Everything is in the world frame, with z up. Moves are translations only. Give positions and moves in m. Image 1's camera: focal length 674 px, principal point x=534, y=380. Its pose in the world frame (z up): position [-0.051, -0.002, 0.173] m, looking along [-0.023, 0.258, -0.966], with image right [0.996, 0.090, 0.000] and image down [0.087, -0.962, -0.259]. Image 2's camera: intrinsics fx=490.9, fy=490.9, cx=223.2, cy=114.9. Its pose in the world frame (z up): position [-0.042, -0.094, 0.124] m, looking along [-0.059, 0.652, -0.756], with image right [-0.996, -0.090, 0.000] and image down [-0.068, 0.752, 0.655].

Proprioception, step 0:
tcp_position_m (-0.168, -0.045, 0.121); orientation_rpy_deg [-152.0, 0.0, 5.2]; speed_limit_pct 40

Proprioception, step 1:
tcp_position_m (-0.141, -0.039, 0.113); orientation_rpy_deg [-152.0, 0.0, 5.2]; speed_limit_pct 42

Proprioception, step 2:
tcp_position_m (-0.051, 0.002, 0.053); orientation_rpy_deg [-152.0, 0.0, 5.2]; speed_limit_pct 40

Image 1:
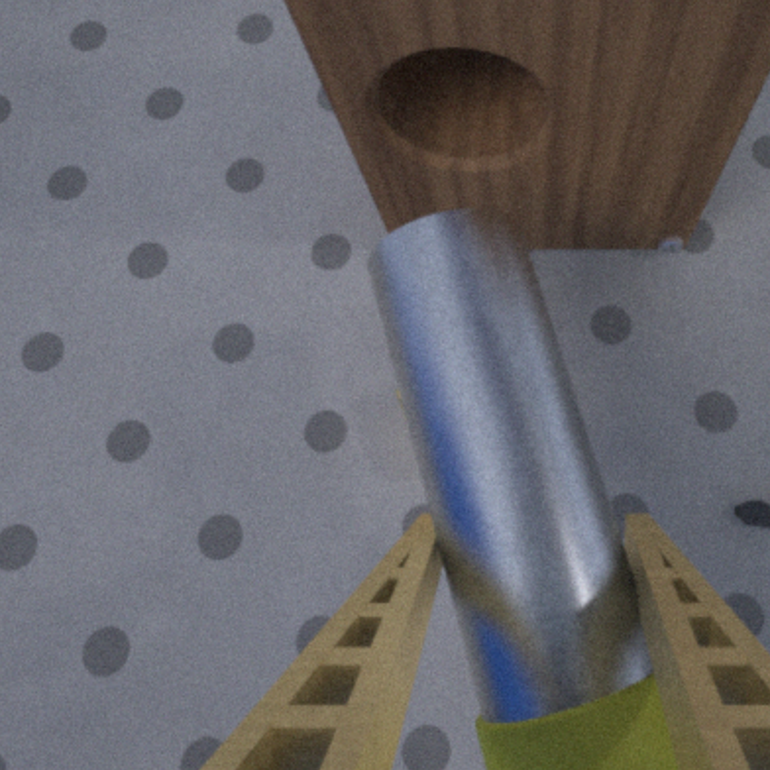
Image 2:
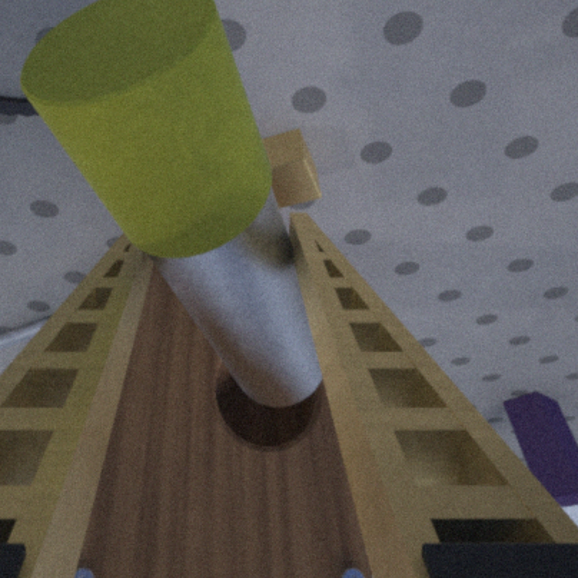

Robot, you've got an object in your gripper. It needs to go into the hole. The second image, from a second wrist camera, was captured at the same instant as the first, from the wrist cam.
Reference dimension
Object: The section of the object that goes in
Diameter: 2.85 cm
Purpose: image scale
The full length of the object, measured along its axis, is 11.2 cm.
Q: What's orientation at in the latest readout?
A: [-152.0, 0.0, 5.2]

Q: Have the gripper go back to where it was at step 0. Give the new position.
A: (-0.168, -0.045, 0.121)

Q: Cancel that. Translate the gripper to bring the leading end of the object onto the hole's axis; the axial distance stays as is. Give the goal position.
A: (-0.049, 0.002, 0.051)

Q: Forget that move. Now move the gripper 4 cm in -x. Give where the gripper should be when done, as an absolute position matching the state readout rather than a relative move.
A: (-0.091, 0.002, 0.053)
